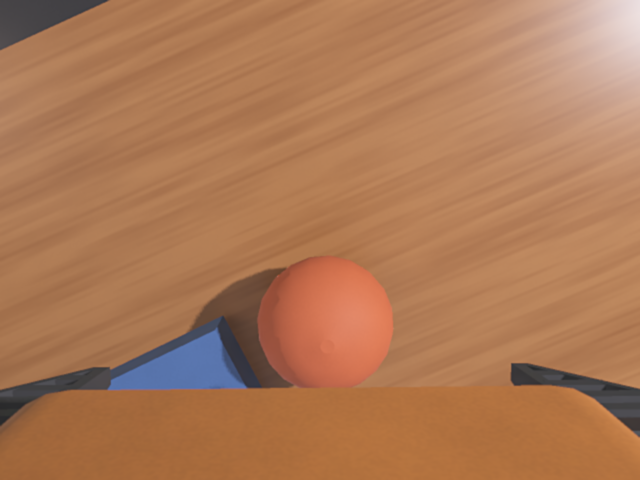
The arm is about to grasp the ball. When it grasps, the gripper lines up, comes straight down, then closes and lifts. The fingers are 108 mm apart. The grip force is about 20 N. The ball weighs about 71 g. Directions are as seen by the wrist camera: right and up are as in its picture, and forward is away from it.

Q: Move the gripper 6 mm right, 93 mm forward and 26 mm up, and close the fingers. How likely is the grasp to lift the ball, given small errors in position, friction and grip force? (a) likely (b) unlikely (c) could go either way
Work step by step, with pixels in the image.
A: Open fingertips: [205, 264] and [449, 262]
Their height above the table: 33 mm
Way in: clear.
The fingers overlap it by 14 mm from their tips.
They only catch its edge, so the first finger pushes it aside.
Answer: b

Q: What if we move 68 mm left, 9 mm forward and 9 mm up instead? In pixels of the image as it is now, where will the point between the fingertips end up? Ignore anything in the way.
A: [75, 334]

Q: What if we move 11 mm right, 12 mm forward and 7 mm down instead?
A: [349, 388]

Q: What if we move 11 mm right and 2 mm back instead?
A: [352, 375]

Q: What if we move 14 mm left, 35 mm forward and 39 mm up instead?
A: [272, 231]

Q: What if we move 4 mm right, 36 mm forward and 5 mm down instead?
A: [324, 363]

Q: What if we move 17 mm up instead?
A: [311, 309]

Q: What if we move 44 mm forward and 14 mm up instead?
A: [313, 303]
